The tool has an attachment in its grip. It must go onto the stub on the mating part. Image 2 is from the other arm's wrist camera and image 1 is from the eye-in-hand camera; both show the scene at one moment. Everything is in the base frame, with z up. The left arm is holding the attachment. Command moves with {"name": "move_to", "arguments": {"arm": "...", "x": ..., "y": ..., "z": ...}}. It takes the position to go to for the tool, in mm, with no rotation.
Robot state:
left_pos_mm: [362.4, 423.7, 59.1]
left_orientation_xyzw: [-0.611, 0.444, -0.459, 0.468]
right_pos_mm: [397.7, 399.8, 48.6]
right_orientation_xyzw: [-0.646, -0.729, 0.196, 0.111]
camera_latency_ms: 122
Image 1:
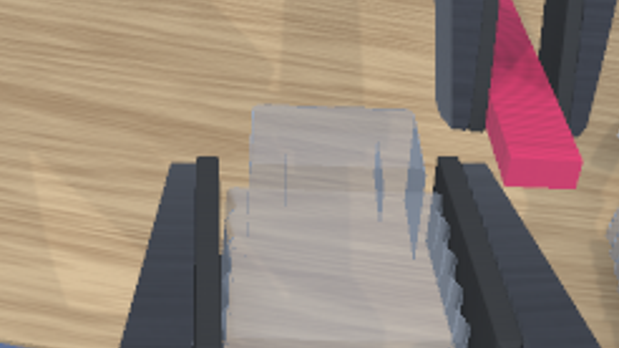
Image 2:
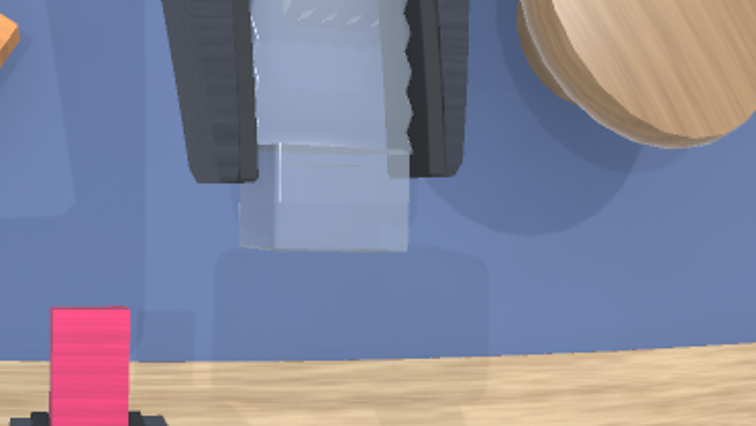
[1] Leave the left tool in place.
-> {"name": "move_to", "arguments": {"arm": "left", "x": 362.4, "y": 423.7, "z": 59.1}}
